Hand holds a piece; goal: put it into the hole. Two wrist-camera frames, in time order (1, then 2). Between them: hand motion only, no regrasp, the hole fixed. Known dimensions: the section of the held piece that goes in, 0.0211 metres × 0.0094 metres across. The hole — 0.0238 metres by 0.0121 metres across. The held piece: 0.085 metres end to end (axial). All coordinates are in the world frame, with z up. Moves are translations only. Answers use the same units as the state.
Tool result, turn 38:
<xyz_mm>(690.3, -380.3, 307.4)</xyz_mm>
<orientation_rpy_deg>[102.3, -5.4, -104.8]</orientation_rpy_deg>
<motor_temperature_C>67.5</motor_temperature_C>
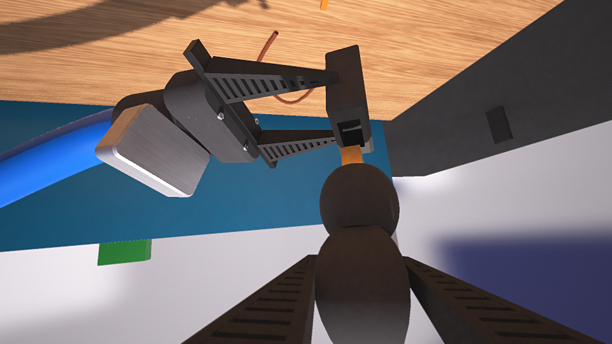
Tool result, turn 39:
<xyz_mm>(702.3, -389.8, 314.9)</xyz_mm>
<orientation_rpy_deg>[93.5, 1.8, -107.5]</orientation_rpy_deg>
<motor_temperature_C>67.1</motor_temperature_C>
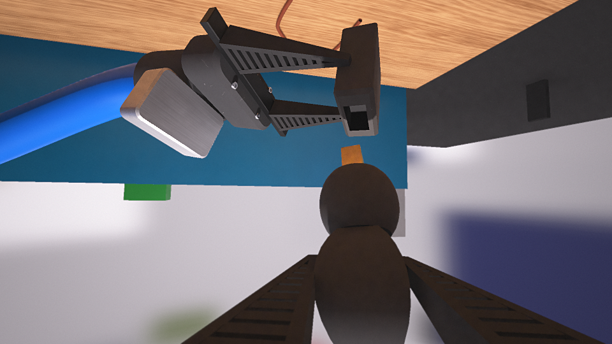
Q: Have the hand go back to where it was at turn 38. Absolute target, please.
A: (690.3, -380.3, 307.4)
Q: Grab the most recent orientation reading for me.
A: [93.5, 1.8, -107.5]
